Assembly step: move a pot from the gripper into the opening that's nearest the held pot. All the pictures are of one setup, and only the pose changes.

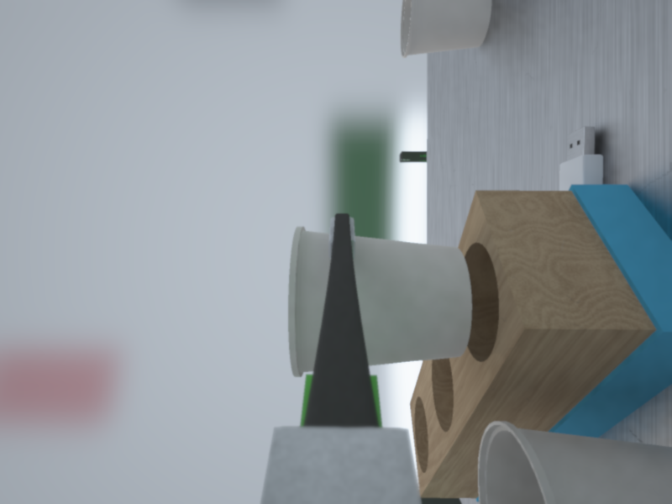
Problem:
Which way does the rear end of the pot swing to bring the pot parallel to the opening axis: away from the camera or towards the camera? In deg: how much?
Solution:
0 deg

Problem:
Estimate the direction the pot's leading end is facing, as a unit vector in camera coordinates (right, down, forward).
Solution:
[1.00, 0.00, -0.01]

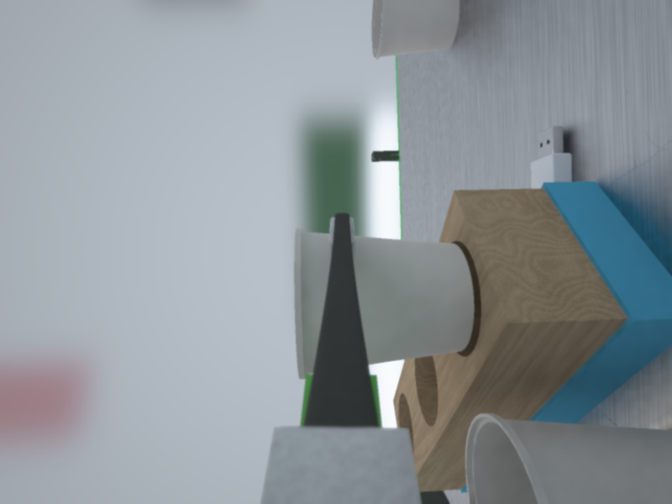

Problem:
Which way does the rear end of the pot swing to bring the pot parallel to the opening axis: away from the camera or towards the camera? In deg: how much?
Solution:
0 deg

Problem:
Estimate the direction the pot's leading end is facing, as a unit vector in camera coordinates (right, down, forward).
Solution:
[1.00, -0.03, 0.05]

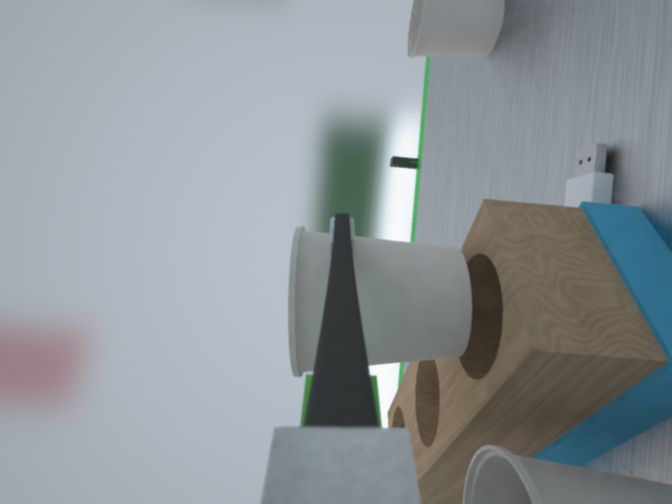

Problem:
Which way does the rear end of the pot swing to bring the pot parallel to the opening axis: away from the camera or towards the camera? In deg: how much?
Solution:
towards, 3 deg

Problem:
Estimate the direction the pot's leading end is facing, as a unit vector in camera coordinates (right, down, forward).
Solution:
[1.00, 0.00, -0.01]

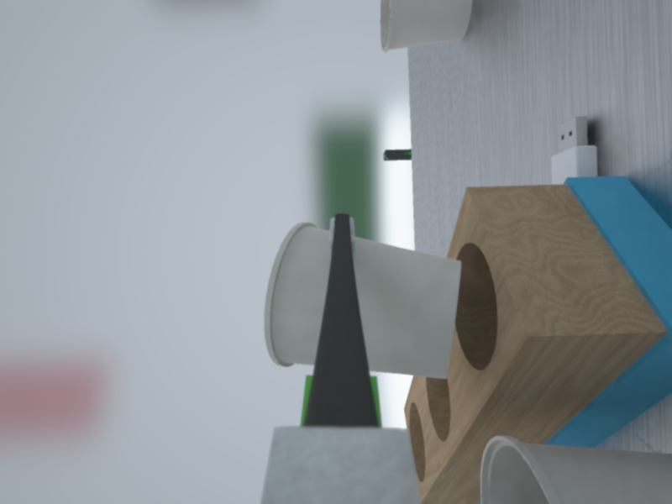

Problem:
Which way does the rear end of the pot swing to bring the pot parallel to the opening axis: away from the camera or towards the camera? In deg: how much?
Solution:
towards, 15 deg

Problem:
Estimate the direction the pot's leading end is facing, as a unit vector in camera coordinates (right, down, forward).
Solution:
[0.95, 0.13, -0.27]
